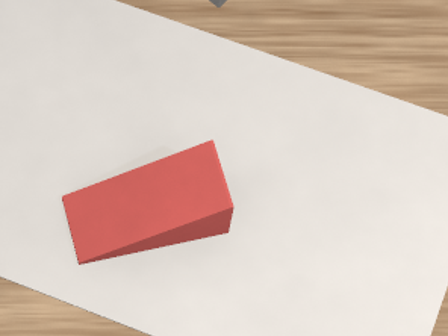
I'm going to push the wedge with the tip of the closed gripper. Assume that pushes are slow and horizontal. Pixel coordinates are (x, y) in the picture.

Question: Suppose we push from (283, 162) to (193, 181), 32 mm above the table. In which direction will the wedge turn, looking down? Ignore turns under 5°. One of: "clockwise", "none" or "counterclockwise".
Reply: none
